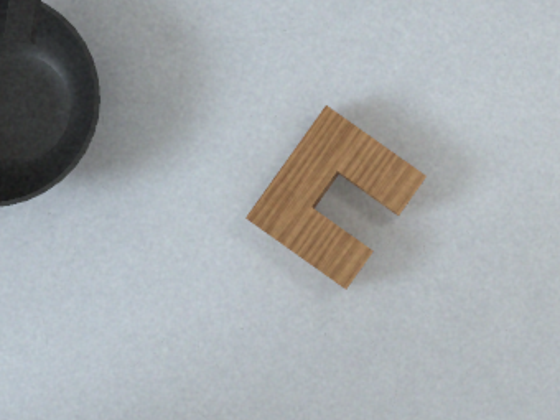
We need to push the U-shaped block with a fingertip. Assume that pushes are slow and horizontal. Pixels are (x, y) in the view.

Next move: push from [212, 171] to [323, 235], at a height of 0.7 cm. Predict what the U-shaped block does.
It slides, and turns counterclockwise by about 45° (seen from above).
